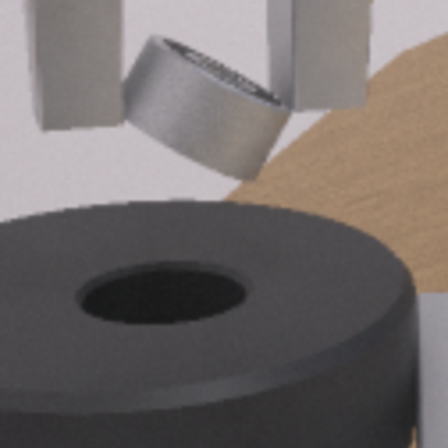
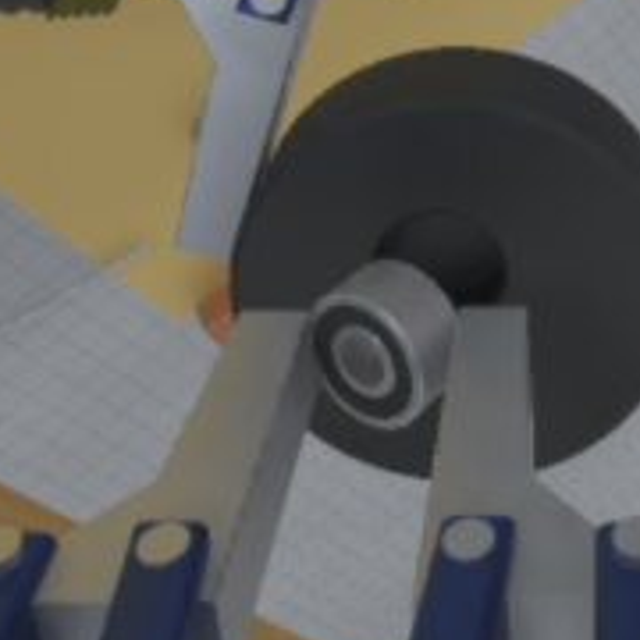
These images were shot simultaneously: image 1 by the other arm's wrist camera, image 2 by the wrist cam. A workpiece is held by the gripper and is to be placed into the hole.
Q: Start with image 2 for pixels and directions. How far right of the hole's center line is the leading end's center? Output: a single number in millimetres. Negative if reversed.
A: -2.3
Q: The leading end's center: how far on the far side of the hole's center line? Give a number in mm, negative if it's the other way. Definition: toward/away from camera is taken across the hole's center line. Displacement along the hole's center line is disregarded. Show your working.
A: Image 2: leading end at [406, 325], hole at [437, 273]
Image 1: leading end at [183, 141], hole at [165, 290]
Let g be the gap along the axis, d the offset away from image 2's camera, and s the offset to the right in image 2
s ≈ -2.3 mm
In image 2 it looks 6.4 mm out along the axis: 0.57 g + 0.82 d + 0.01 s = 6.4
In image 1 it looks 14.6 mm out along the axis: 0.94 g + 0.34 d + 0.03 s = 14.6
Solving: g = 17.1 mm, d = -4.0 mm
Answer: -4.0
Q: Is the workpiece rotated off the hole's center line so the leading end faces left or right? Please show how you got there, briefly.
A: Leading end at [406, 325]
10 mm back along its center line: [350, 372]
If it were straight, that would be at [393, 381]
The difference has a component of 44.6 px left
At about 9.06 px/mm, that's 44.6 / 9.06 = 4.9 mm
Its back end leans asin(4.9 / 10) = 29° that way, so its leading end points right
Answer: Right
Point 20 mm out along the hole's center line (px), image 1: [164, 103]
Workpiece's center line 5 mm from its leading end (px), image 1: [208, 97]
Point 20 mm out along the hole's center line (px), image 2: [416, 372]
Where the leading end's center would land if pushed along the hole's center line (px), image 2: [425, 244]
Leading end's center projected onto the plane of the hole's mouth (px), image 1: [184, 303]
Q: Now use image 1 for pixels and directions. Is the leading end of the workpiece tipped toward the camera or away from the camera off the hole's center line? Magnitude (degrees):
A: Toward, 4°
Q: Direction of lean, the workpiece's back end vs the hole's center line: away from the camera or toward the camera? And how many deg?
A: Away, 4°
